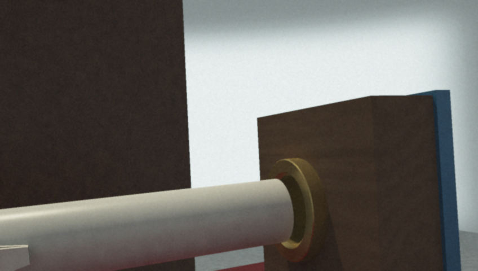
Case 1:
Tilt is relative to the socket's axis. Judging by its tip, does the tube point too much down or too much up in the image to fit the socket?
up

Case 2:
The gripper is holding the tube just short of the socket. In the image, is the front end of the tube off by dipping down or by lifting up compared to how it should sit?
up

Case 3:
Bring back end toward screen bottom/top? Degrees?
Toward screen top, 2°
